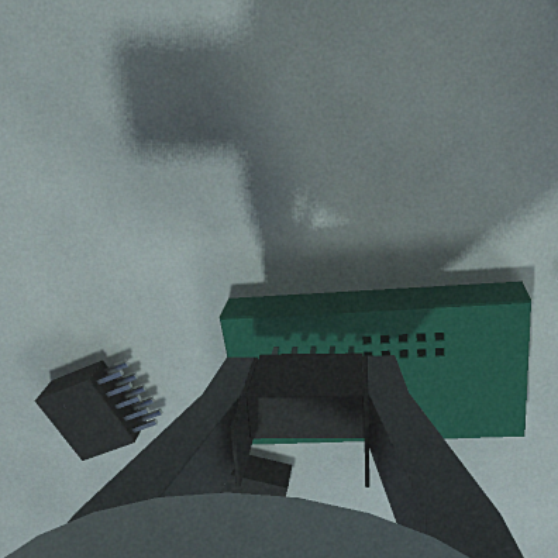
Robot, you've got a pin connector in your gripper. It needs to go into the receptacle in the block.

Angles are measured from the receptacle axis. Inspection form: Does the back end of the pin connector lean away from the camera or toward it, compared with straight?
The back end leans 6° toward the camera.

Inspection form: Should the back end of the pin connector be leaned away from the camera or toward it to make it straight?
The back end should be leaned 6° away from the camera.

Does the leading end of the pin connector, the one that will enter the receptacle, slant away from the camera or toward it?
away

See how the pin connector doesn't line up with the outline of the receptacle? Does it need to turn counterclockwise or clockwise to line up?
counterclockwise

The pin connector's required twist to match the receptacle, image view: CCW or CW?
CCW

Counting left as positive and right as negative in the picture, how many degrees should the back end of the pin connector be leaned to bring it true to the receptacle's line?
2°

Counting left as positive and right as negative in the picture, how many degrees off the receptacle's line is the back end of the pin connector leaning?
-2°

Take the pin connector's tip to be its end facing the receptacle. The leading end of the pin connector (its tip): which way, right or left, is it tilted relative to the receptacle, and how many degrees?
Left, 2°

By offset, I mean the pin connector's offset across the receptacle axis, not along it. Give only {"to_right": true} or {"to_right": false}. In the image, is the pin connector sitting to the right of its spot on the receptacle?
{"to_right": false}
